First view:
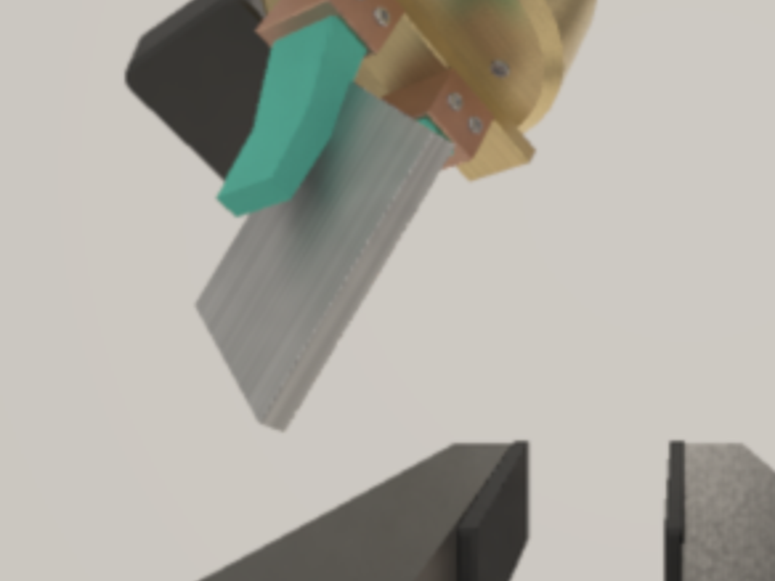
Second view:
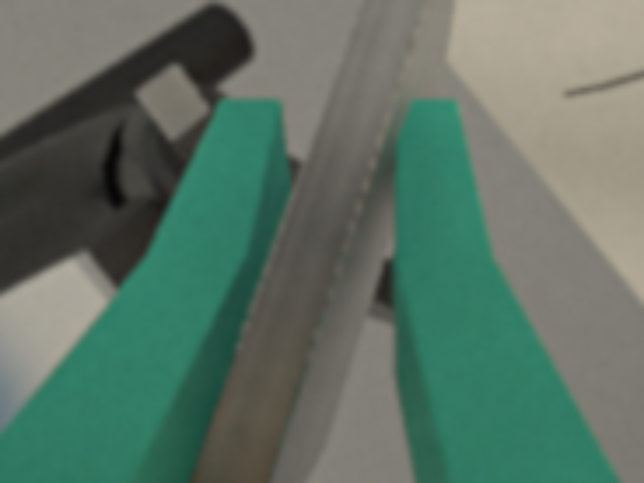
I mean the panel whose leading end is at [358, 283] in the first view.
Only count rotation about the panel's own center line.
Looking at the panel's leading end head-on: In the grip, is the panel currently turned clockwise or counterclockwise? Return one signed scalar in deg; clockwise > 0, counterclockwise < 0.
-18
